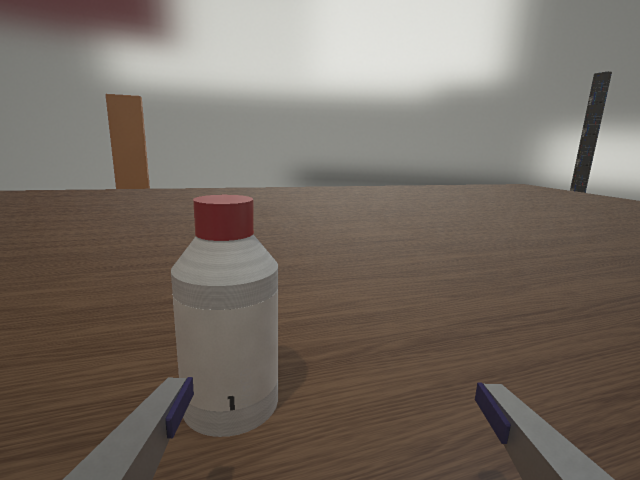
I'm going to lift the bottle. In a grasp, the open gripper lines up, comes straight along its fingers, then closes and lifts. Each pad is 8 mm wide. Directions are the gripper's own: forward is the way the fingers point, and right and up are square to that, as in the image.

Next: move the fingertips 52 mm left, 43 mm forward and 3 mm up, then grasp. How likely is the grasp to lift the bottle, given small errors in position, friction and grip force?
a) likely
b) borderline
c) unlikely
b

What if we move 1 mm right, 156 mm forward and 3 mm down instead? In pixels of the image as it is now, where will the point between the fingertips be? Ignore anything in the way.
(326, 261)

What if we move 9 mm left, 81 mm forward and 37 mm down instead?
(311, 354)

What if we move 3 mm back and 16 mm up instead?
(337, 354)

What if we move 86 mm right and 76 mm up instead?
(610, 189)
